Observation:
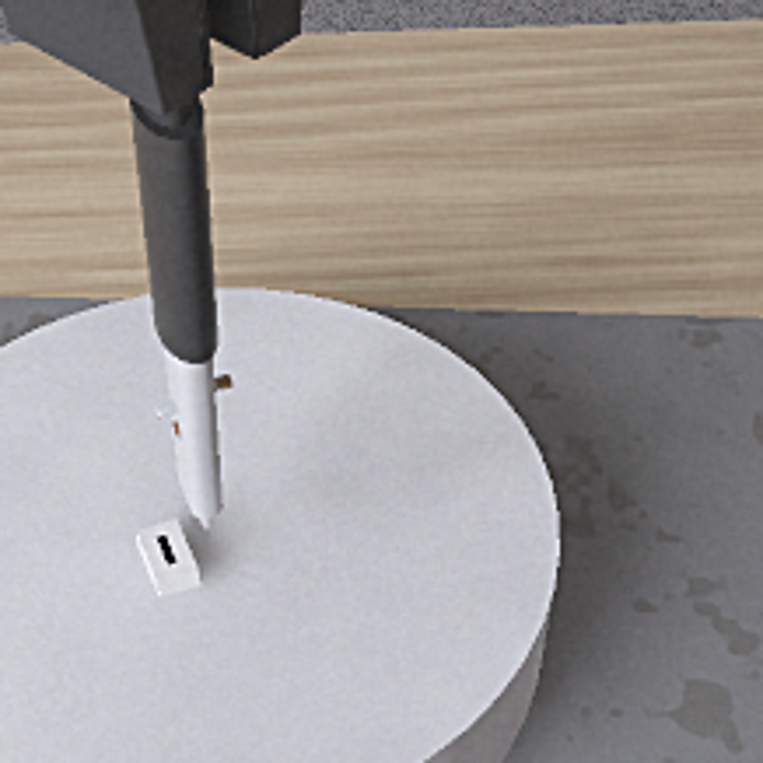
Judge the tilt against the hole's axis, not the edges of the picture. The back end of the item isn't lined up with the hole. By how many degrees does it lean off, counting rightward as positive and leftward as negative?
+2.0°

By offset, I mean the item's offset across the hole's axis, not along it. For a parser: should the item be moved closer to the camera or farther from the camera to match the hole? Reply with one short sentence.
It should be moved farther from the camera.

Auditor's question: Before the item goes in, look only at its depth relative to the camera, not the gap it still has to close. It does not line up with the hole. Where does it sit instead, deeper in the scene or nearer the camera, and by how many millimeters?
Nearer the camera, 3.6 mm

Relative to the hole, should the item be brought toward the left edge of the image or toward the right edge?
It should be brought toward the left edge.

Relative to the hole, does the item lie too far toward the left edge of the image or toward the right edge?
It lies too far toward the right edge.

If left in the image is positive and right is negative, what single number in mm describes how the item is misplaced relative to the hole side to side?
-6.2 mm
